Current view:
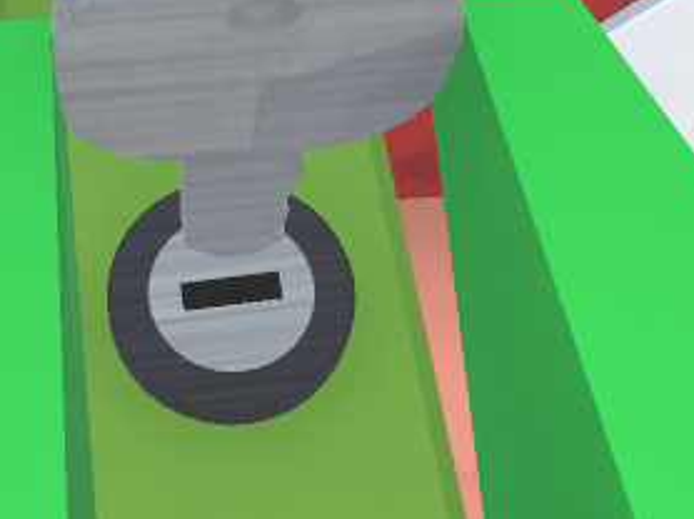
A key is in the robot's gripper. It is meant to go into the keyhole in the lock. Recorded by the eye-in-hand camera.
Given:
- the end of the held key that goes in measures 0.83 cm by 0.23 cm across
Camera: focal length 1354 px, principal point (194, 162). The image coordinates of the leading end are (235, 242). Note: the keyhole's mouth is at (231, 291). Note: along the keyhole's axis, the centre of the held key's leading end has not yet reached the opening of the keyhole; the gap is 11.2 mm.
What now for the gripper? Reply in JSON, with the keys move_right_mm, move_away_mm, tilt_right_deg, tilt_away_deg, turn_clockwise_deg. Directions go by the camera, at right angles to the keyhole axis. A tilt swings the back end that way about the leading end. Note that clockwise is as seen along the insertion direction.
{"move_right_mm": 0.0, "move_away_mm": -0.1, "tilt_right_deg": 0, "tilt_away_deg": 1, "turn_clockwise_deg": -2}

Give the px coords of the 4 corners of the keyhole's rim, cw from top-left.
(179, 283), (278, 270), (283, 298), (183, 311)

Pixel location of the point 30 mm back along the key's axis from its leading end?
(253, 63)

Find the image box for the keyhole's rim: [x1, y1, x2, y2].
[179, 270, 283, 311]

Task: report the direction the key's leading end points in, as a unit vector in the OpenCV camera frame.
[-0.01, 0.40, 0.92]

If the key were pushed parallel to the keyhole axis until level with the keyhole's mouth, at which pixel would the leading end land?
(231, 290)

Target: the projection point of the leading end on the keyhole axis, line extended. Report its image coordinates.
(236, 243)
